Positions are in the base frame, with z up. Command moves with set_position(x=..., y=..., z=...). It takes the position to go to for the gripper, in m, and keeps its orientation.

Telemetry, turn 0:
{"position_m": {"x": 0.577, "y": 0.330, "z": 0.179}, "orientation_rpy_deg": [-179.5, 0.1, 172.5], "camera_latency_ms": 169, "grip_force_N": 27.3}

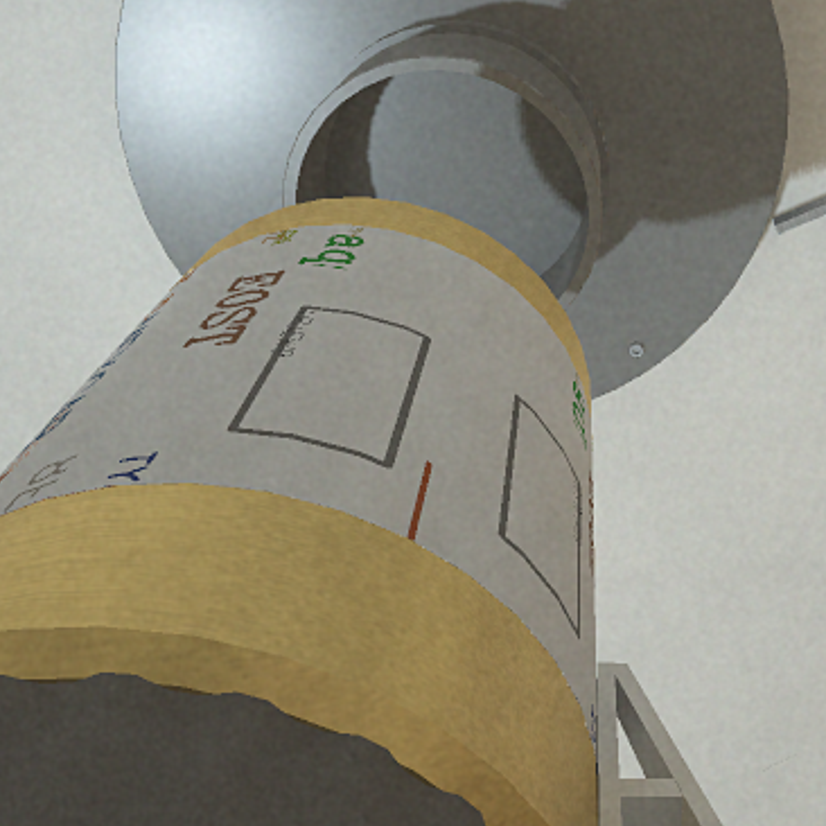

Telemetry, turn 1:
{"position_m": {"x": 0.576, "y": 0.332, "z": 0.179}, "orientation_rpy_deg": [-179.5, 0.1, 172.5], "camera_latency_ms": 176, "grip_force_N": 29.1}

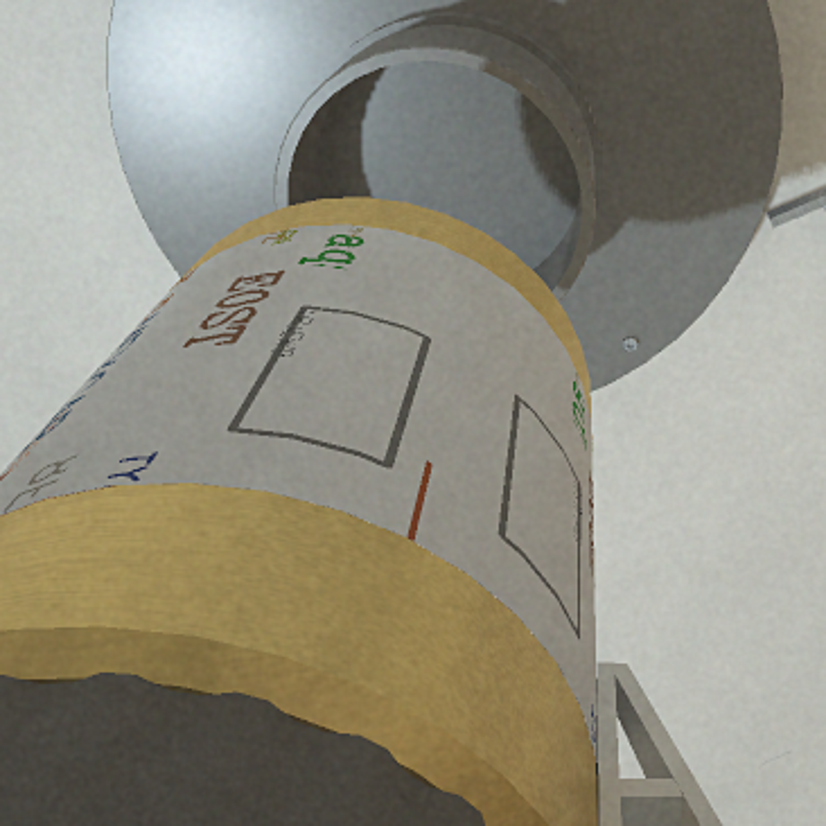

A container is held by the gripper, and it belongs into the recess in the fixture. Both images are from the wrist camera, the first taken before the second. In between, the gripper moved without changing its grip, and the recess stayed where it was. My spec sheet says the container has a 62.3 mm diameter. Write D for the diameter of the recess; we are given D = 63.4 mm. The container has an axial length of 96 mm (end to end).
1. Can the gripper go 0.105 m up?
set_position(x=0.576, y=0.332, z=0.284)
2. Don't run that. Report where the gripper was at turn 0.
{"x": 0.577, "y": 0.330, "z": 0.179}
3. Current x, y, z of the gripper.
{"x": 0.576, "y": 0.332, "z": 0.179}
